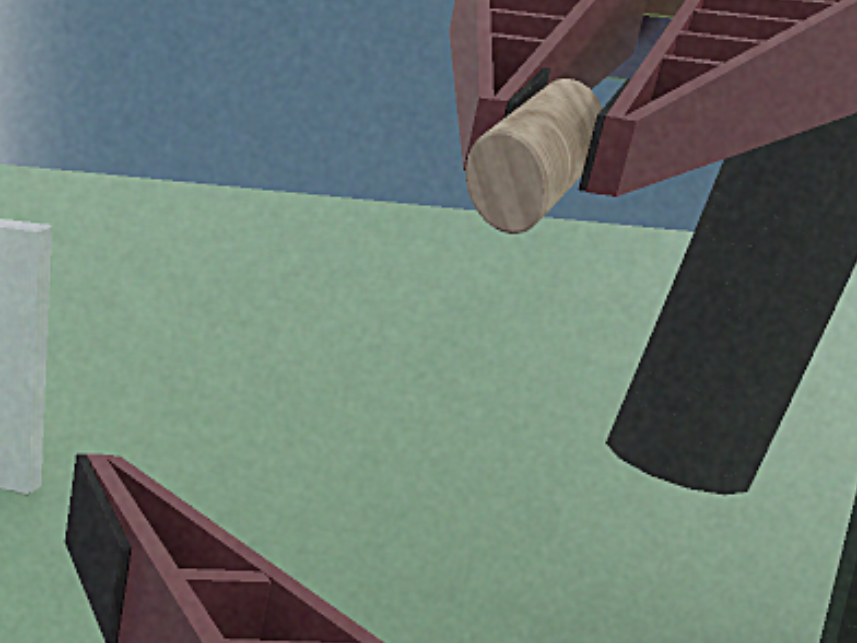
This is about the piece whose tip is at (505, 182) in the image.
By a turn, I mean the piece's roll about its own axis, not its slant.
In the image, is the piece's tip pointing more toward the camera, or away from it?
Toward
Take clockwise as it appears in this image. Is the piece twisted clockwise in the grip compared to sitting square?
No
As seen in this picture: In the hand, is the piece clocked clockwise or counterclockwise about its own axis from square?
Counterclockwise
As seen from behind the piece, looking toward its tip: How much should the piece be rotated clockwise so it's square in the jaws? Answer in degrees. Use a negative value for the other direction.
-27
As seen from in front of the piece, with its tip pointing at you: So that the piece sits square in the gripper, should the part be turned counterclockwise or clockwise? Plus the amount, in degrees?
Clockwise, 27°
